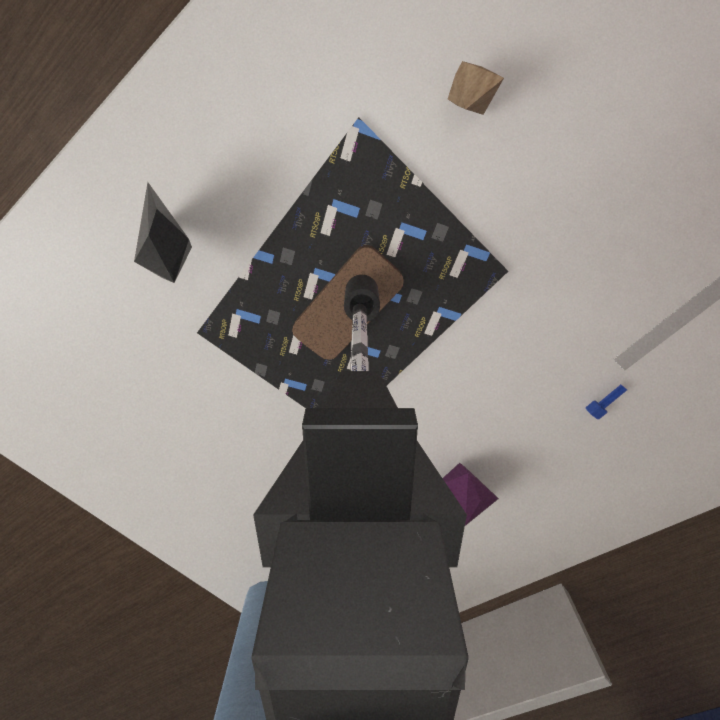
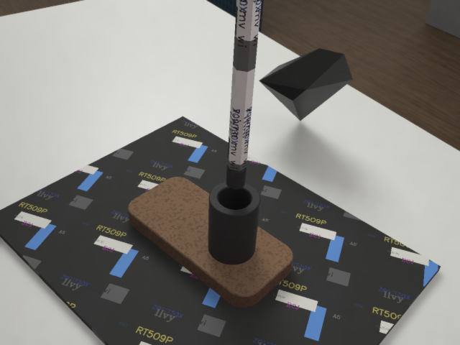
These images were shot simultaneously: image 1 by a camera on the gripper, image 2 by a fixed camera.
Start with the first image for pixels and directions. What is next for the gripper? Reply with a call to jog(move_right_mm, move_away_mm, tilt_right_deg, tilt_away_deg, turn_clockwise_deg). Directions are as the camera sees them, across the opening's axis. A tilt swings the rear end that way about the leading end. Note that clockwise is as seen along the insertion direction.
jog(1.6, 0.0, 0, 1, 0)
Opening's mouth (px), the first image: [361, 306]
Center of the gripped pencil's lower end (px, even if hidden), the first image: [359, 309]
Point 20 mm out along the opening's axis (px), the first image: [362, 316]
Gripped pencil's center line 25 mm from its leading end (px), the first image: [359, 323]
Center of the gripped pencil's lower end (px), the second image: [235, 184]
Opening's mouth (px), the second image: [234, 197]
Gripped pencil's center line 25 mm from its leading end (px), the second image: [238, 141]
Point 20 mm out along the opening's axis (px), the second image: [236, 165]
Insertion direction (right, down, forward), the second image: [-0.04, 0.77, 0.63]
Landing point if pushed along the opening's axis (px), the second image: [234, 195]
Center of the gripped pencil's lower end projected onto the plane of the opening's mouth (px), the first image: [359, 306]
